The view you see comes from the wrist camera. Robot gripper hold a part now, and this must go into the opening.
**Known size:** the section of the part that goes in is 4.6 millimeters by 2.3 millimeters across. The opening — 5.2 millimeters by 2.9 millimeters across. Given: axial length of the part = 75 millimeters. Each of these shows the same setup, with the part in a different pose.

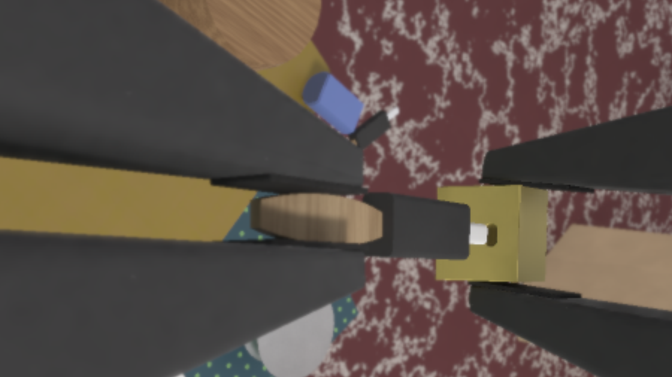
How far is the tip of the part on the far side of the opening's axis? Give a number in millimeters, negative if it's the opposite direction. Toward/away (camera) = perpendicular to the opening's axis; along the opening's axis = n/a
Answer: -0.2
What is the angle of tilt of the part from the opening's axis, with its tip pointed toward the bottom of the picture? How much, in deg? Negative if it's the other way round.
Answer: 0
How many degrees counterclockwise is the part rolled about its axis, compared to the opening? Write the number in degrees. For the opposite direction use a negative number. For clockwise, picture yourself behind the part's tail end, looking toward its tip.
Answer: 0
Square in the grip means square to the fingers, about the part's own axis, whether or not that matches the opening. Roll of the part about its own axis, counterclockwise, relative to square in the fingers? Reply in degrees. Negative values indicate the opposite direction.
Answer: -2
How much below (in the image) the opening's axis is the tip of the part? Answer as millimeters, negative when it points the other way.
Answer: 0.0
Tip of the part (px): (482, 234)
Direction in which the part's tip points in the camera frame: [0.49, -0.05, 0.87]

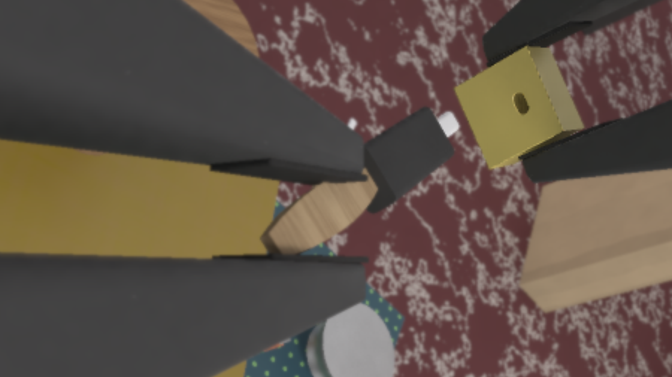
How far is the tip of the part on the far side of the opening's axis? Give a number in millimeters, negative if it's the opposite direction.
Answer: 6.9
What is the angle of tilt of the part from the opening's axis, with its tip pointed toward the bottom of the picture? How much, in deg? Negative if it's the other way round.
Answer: -13
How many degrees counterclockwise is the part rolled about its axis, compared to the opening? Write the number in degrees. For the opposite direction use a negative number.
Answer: 1
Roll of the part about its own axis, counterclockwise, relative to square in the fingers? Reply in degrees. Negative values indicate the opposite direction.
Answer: 23
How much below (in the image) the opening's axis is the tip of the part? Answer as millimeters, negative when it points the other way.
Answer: 2.9
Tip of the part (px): (451, 121)
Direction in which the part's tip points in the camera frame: [0.37, -0.45, 0.82]
